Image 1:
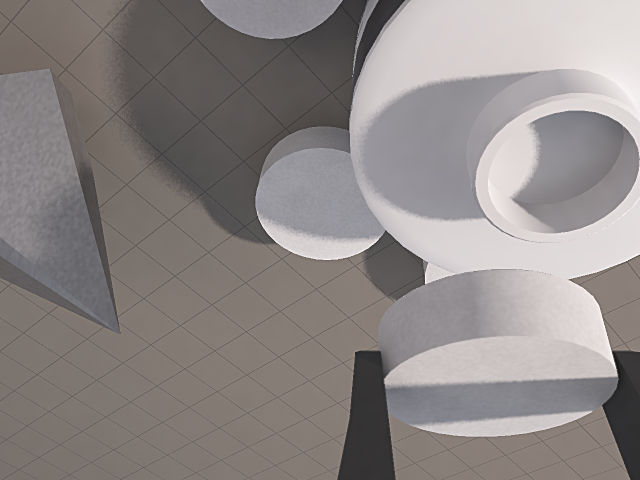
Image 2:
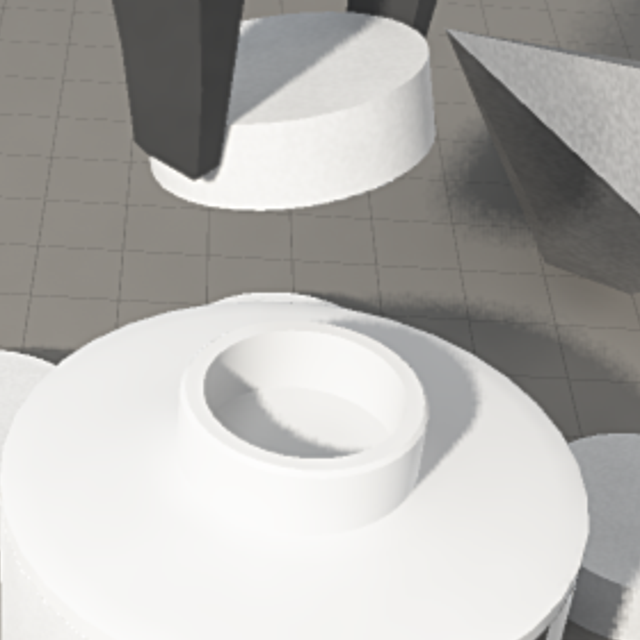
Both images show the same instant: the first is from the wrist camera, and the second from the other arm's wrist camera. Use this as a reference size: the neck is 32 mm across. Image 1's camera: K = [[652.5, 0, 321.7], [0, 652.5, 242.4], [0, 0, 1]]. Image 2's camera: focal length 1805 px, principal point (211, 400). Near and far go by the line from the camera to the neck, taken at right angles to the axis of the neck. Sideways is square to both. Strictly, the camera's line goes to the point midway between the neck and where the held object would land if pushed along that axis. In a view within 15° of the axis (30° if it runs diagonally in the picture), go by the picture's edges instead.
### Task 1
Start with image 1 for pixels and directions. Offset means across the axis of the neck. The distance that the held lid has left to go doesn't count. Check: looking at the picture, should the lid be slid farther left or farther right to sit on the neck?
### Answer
Farther right

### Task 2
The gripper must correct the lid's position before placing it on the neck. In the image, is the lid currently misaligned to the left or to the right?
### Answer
To the left

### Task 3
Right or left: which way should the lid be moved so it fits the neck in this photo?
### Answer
right

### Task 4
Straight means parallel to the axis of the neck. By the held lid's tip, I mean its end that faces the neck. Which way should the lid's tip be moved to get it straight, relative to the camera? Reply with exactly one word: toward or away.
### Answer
away

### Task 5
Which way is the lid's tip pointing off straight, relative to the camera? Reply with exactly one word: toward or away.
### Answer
toward

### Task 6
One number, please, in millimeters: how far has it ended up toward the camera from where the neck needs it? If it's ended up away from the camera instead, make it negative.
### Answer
-10.1 mm

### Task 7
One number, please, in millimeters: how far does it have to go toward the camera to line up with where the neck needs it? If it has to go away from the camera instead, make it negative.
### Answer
+10.1 mm

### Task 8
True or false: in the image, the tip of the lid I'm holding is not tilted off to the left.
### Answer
True

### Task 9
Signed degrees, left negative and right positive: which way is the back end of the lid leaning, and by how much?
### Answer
-3°

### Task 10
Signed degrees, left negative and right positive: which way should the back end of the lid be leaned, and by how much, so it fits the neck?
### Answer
+3°
